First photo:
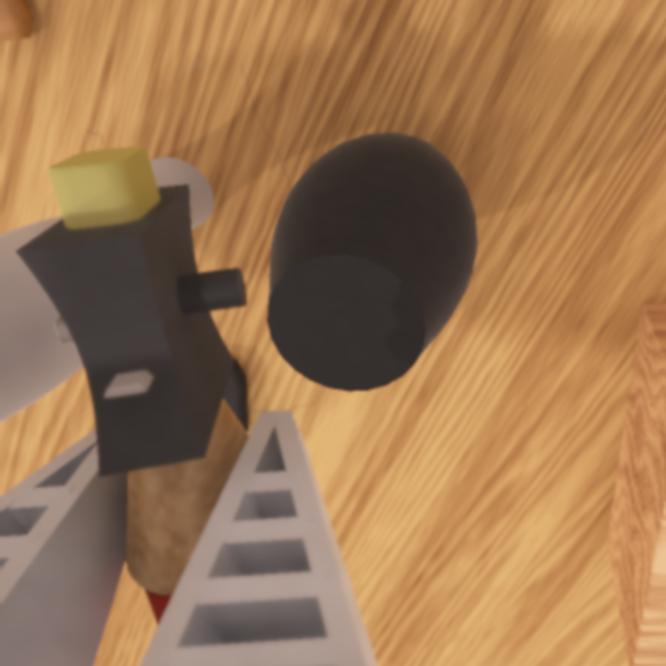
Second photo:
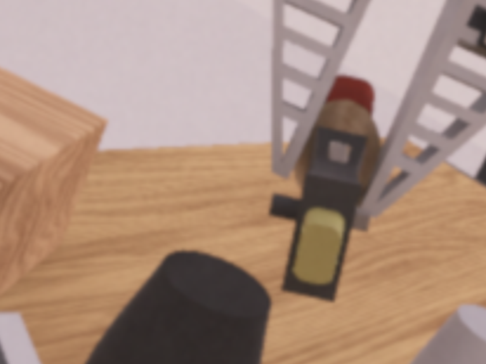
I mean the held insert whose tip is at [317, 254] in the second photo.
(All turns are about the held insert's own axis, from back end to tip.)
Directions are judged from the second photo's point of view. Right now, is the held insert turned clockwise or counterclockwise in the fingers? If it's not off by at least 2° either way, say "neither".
Counterclockwise
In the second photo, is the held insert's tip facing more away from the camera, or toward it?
Toward
